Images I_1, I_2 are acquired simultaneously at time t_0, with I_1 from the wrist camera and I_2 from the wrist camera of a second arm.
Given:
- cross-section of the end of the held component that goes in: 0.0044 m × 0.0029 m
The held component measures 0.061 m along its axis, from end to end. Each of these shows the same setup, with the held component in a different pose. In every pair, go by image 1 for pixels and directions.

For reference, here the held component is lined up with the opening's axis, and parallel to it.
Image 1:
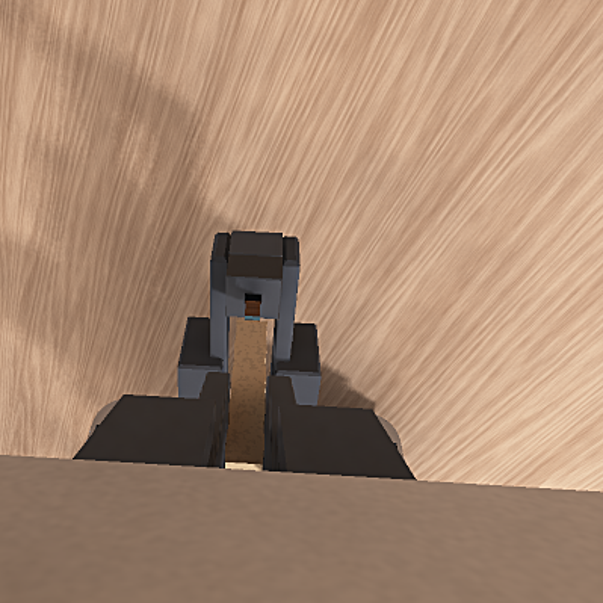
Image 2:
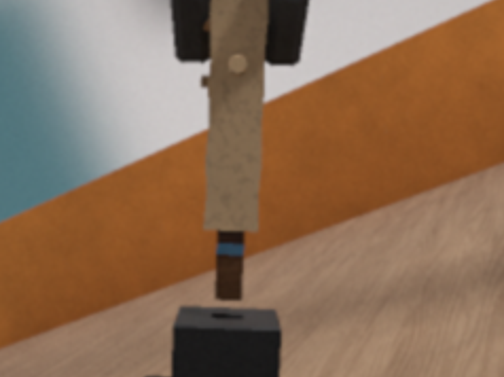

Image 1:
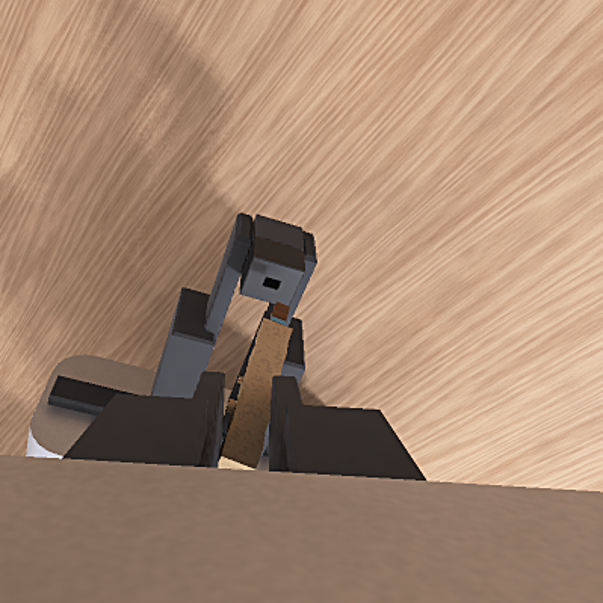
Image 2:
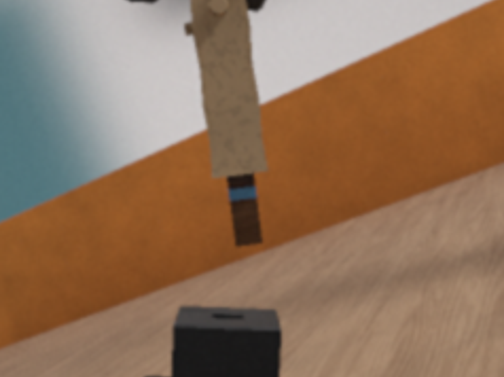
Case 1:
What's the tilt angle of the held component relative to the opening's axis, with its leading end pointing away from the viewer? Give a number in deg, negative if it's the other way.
0

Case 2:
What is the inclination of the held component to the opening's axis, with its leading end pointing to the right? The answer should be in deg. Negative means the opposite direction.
+10

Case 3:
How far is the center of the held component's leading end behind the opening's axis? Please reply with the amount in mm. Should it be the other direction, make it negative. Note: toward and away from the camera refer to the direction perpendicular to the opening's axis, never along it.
0
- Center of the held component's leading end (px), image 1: (281, 307)
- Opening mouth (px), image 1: (271, 283)
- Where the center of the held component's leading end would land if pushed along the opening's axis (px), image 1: (281, 284)
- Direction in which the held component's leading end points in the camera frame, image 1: [0.22, -0.59, 0.78]

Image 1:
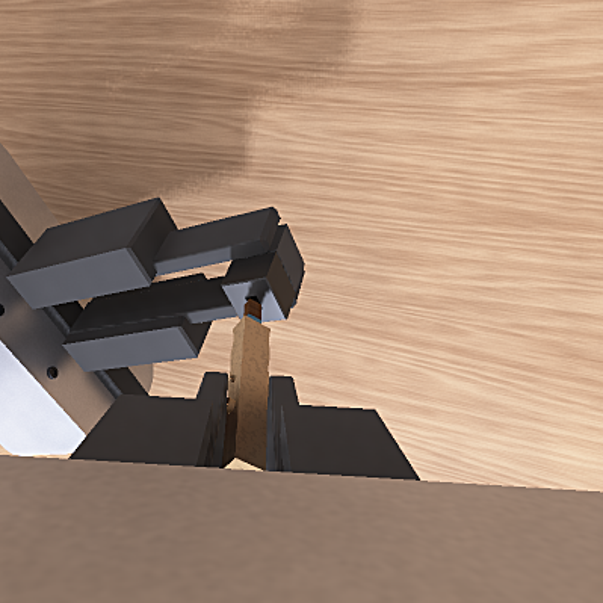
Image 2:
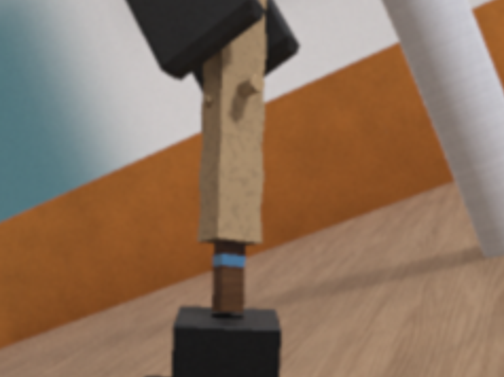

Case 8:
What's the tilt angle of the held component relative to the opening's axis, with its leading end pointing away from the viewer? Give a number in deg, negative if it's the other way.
+10

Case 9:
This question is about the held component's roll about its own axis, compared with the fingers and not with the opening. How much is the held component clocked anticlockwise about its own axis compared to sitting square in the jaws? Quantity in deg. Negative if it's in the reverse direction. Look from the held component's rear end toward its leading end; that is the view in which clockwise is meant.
-31

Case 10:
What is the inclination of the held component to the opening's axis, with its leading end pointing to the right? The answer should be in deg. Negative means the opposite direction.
-11

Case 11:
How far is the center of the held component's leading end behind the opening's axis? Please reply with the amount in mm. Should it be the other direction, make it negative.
0

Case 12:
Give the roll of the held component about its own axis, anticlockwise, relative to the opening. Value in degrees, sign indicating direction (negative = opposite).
+34
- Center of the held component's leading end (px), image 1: (253, 304)
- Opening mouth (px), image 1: (253, 303)
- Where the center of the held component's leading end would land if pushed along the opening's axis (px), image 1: (253, 303)
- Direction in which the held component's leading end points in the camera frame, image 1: [0.05, -0.61, 0.79]

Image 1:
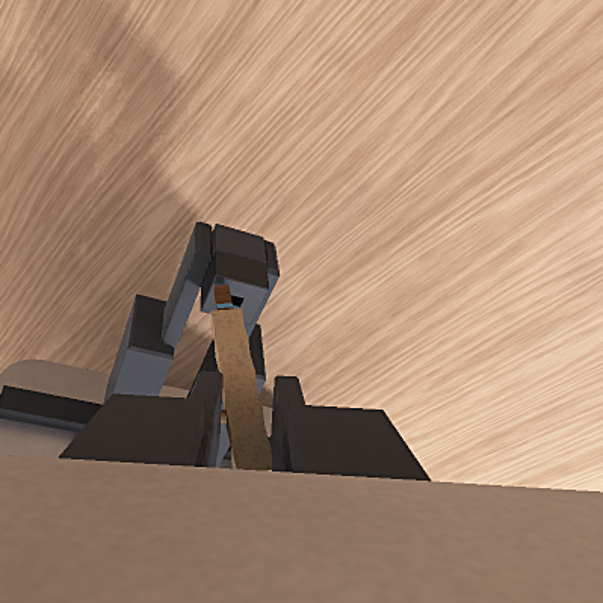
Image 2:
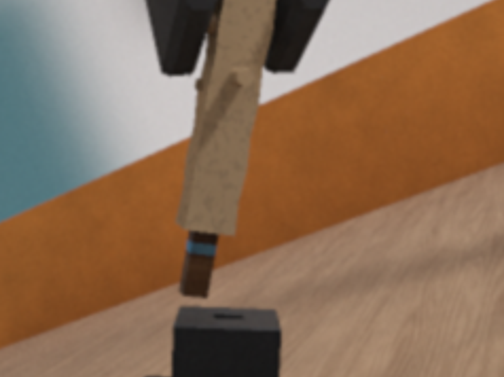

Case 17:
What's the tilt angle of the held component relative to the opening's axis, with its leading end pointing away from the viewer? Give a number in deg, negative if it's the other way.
-5

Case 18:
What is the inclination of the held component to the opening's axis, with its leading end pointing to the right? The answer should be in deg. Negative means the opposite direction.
-7

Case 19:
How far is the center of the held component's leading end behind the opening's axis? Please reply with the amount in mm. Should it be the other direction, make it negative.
-7
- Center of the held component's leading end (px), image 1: (221, 288)
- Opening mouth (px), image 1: (234, 300)
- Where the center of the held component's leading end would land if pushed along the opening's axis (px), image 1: (221, 283)
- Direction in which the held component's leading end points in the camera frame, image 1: [-0.15, -0.72, 0.68]

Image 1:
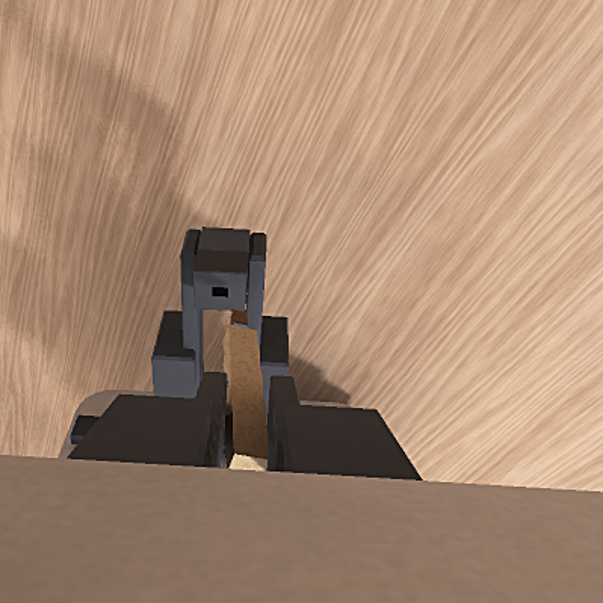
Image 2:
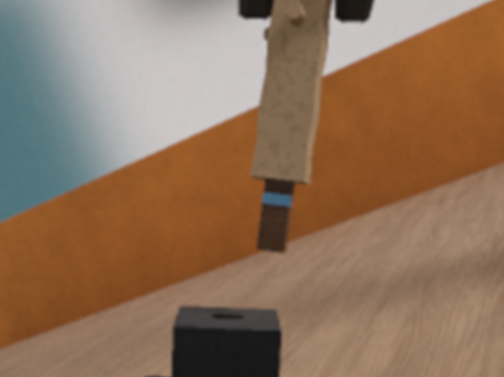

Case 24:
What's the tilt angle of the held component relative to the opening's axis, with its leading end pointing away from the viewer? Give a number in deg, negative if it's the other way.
+6

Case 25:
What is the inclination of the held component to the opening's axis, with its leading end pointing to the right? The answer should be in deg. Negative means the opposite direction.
-5
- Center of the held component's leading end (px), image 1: (238, 314)
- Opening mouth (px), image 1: (219, 292)
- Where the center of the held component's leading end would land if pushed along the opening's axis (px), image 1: (240, 293)
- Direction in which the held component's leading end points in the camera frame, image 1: [-0.04, -0.53, 0.84]
